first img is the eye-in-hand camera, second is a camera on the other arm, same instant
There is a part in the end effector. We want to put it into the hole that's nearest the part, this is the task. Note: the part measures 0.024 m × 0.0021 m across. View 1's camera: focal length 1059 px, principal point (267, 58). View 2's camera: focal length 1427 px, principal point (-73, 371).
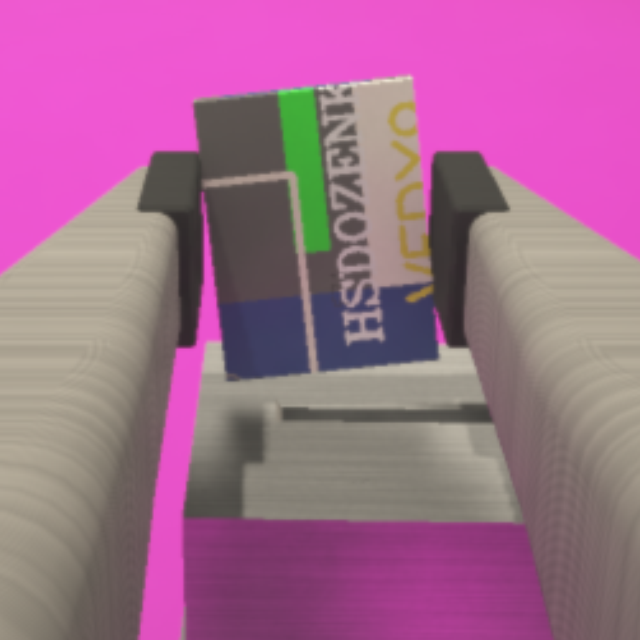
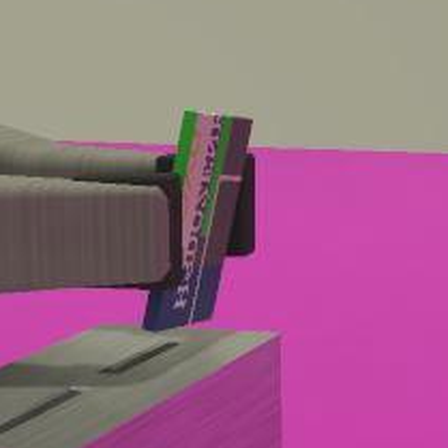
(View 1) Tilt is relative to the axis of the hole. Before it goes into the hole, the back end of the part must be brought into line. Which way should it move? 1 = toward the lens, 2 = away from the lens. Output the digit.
1
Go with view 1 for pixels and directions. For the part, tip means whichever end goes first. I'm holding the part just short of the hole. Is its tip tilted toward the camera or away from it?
Toward the camera.
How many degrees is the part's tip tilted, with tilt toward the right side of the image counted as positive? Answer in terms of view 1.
7°
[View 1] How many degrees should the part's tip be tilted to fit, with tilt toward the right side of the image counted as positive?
-7°
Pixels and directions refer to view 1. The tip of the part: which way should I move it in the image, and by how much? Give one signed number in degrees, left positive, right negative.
7°
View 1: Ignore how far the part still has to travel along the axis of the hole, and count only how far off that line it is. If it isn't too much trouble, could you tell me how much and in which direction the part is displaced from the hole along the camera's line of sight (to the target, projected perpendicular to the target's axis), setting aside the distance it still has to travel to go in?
2.3 mm away from the camera
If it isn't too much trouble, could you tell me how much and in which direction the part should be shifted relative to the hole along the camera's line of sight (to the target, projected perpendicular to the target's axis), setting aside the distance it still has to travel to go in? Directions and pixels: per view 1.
2.3 mm toward the camera
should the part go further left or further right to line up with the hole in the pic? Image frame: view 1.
further right
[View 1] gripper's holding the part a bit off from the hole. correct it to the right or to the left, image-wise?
to the right
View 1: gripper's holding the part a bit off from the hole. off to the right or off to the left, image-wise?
to the left
